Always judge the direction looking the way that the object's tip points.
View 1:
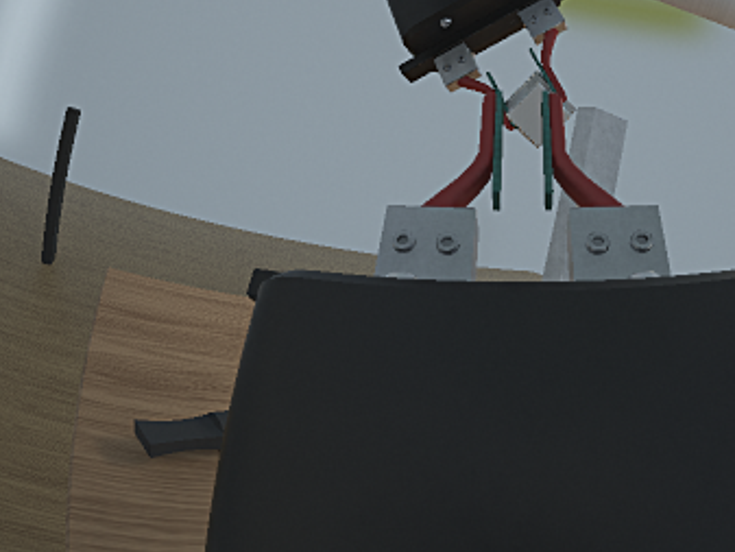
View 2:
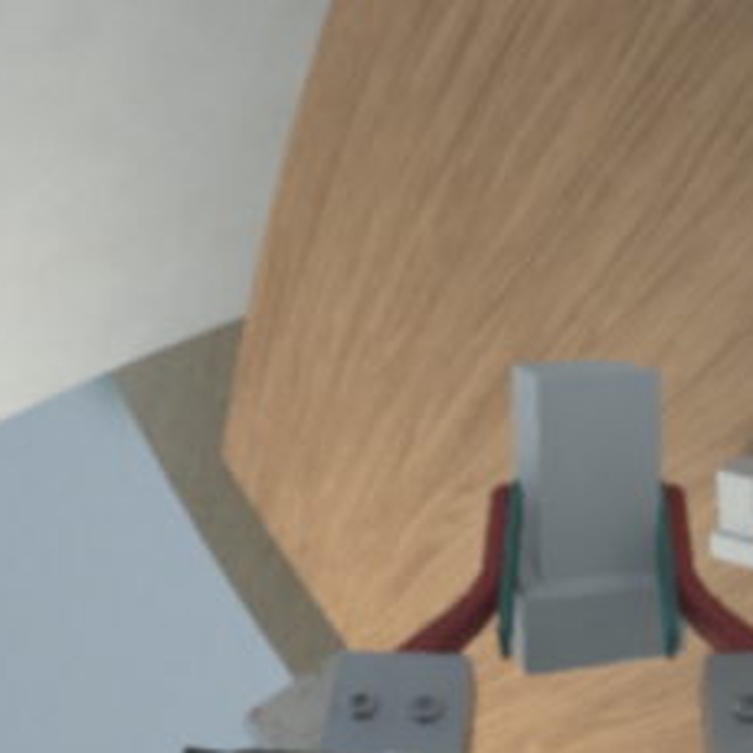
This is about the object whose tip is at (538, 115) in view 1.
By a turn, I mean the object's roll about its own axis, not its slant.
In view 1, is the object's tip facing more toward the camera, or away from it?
toward
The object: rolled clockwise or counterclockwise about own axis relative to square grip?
clockwise
